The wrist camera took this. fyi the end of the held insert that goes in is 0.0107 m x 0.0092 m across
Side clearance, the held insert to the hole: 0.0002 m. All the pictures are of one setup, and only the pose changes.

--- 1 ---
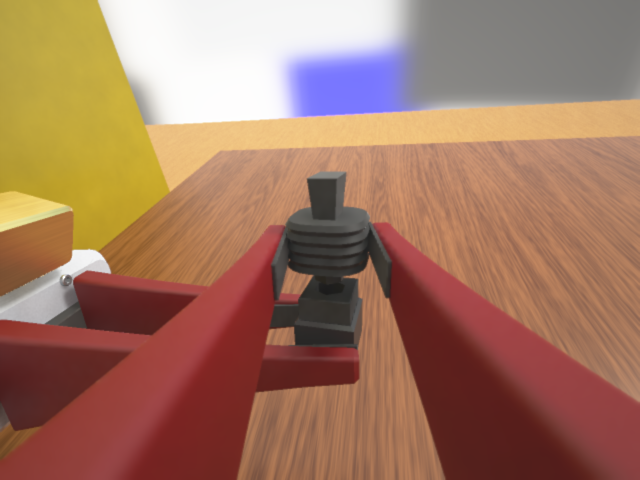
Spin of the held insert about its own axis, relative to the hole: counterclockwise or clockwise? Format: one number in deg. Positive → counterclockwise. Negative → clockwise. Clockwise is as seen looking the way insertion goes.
0

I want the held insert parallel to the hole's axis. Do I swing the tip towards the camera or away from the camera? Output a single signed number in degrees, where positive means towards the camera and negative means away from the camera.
0

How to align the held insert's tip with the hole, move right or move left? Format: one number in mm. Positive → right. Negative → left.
0.0
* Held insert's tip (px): (329, 278)
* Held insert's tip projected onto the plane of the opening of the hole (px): (330, 287)
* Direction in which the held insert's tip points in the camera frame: [0.03, 0.95, 0.32]
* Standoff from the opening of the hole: 3.5 mm

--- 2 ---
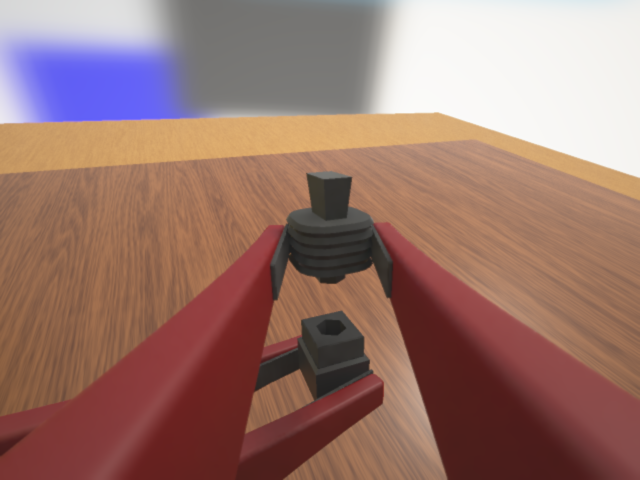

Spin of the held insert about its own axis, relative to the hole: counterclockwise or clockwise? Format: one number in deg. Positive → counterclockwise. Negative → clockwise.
0

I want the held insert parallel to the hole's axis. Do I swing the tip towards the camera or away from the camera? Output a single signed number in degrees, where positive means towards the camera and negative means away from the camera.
0

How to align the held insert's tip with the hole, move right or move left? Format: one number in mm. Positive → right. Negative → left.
+0.1
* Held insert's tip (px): (329, 278)
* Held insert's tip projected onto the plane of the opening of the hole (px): (330, 326)
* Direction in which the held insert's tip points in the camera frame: [0.03, 0.95, 0.32]
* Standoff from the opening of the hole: 19.5 mm

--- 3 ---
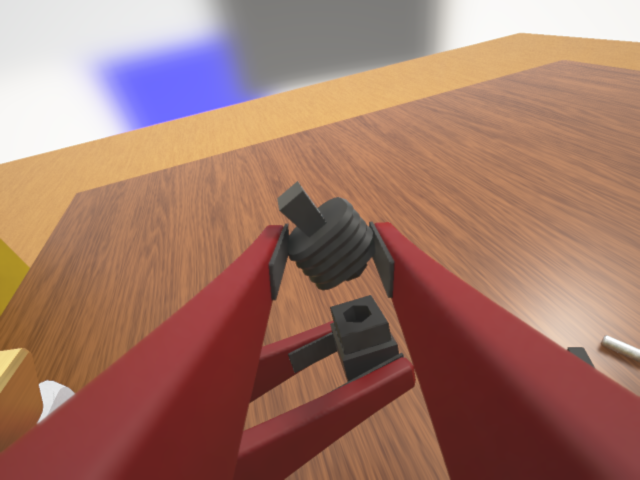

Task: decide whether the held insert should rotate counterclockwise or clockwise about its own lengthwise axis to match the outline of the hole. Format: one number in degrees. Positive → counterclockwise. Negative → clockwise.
0

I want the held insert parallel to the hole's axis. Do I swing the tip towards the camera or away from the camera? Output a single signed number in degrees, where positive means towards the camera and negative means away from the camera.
+3

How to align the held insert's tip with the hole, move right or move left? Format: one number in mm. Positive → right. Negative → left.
-2.6
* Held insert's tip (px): (355, 270)
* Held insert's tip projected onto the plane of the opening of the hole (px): (363, 312)
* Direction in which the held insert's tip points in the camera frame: [0.62, 0.70, 0.36]
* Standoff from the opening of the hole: 17.9 mm

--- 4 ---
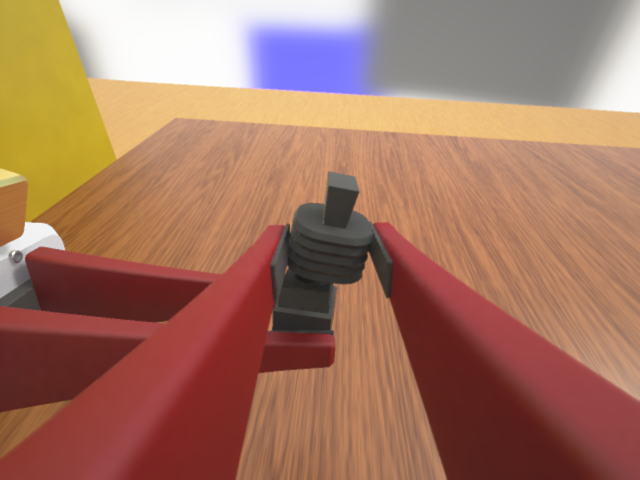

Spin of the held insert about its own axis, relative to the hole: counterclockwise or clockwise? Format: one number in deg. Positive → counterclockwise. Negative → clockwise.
+7

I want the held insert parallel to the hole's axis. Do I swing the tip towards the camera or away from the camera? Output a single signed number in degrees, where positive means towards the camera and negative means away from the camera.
+4

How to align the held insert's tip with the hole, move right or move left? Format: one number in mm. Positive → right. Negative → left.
-4.2
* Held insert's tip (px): (320, 277)
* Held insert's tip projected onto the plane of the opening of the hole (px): (320, 280)
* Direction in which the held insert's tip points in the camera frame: [-0.19, 0.88, 0.44]
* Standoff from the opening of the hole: 1.3 mm

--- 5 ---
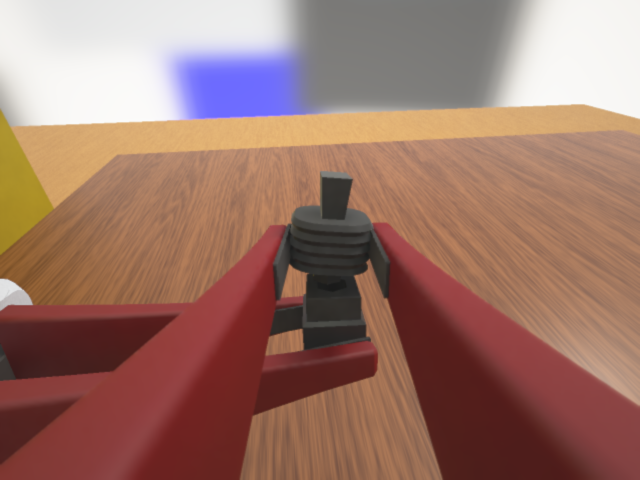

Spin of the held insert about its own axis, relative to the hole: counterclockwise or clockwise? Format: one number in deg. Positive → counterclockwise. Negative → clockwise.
0

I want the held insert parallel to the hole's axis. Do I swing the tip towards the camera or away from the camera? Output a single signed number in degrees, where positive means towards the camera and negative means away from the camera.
-1

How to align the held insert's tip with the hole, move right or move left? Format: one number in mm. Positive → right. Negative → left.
+1.8
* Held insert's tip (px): (326, 277)
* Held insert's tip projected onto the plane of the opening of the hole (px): (326, 281)
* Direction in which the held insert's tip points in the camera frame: [-0.07, 0.95, 0.31]
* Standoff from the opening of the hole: 1.2 mm

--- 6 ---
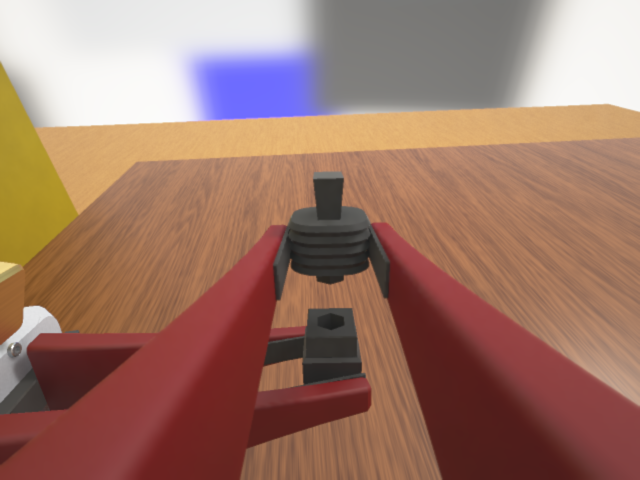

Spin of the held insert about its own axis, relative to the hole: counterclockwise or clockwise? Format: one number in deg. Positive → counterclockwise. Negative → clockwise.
0

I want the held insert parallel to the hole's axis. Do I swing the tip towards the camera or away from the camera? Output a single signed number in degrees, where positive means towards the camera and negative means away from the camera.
0

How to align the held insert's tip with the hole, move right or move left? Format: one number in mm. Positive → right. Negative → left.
0.0
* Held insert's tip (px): (329, 278)
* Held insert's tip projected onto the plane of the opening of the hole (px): (330, 321)
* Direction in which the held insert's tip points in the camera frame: [0.03, 0.95, 0.32]
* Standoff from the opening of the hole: 17.1 mm

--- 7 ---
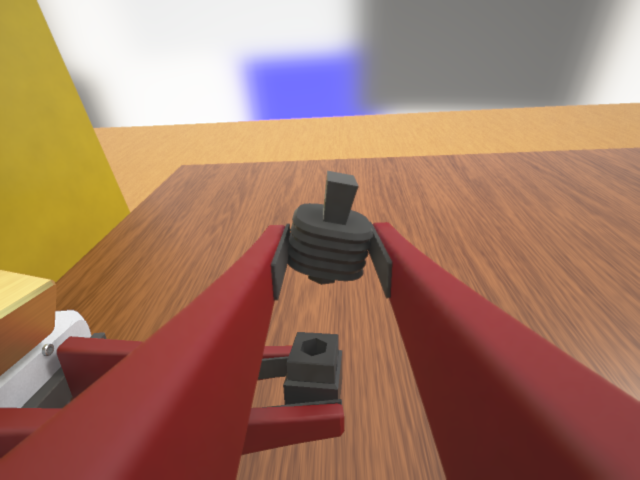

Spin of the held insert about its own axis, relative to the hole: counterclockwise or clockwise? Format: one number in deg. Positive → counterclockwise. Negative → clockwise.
+7

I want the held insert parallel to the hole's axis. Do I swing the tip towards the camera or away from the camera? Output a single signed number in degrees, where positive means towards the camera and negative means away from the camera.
+4

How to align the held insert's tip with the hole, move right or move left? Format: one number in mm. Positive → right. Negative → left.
-3.5
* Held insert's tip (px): (321, 277)
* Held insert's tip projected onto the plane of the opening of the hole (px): (323, 350)
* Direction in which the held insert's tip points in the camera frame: [-0.18, 0.91, 0.37]
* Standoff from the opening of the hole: 30.5 mm

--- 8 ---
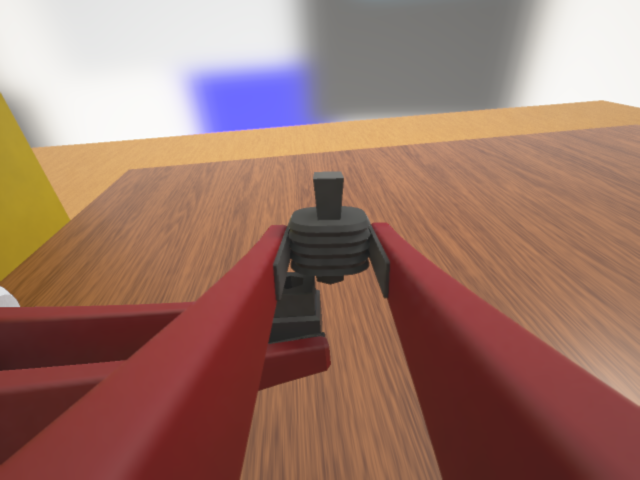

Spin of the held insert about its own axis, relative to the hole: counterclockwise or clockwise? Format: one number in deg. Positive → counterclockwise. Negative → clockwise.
0

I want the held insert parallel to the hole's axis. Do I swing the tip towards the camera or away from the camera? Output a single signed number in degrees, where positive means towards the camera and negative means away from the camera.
+2

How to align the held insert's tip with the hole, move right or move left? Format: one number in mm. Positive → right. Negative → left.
-14.1
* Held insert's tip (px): (329, 278)
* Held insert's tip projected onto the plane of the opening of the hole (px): (330, 280)
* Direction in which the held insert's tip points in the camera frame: [0.03, 0.95, 0.32]
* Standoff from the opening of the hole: 1.0 mm
